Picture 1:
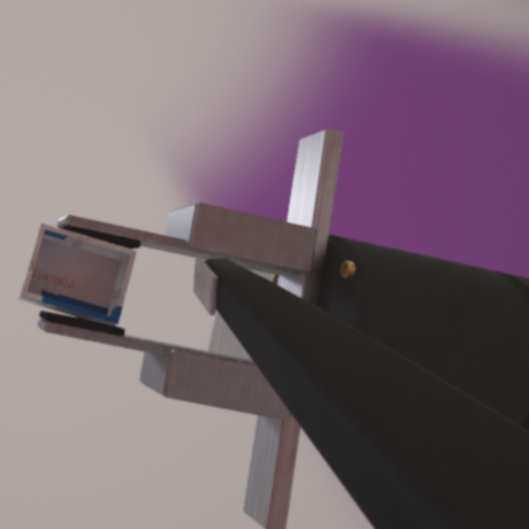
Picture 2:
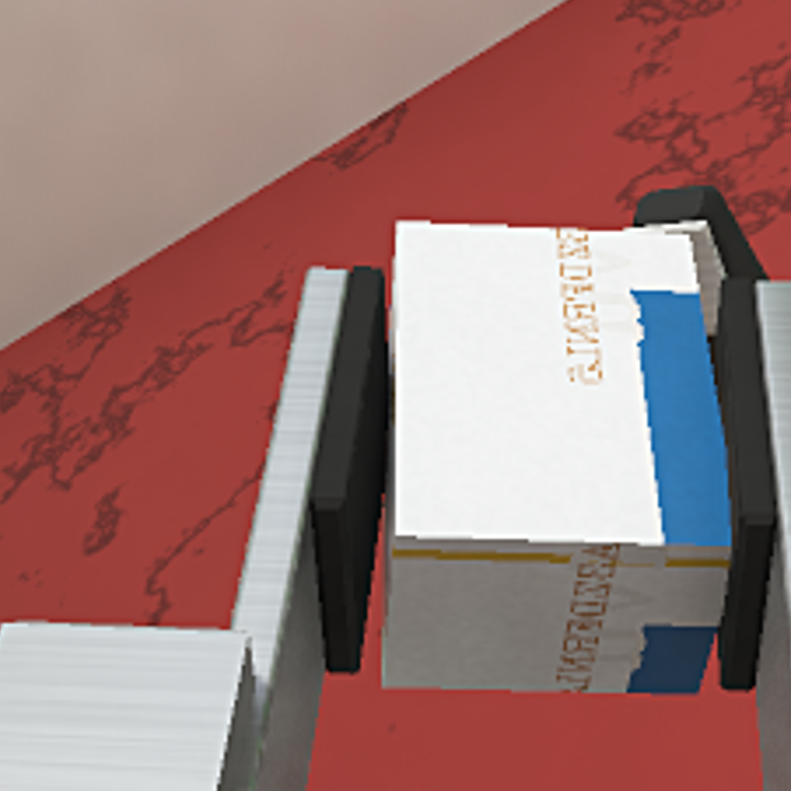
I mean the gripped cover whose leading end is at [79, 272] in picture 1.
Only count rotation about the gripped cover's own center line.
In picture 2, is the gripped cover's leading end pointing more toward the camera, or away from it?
Away

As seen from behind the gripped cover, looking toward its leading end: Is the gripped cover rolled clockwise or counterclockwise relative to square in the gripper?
Counterclockwise
